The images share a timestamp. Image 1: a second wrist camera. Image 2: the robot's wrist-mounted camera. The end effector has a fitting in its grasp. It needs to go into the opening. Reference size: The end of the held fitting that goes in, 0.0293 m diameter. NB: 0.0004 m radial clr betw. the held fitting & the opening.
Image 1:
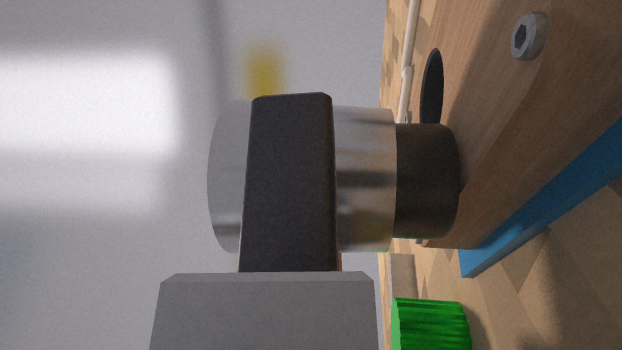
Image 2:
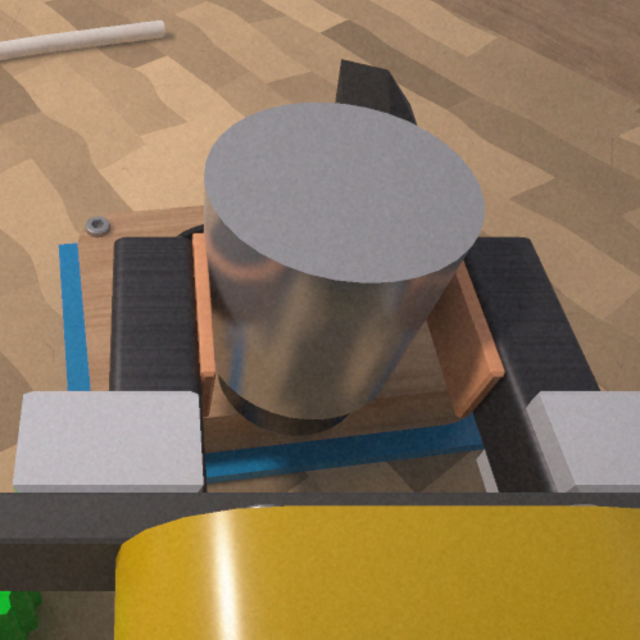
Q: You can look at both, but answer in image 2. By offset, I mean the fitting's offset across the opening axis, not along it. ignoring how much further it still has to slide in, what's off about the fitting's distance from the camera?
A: it's too close
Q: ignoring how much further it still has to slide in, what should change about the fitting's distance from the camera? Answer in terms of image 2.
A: make it farther
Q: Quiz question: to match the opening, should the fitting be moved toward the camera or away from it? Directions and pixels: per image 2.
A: Away from it
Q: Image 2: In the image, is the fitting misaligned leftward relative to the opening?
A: No
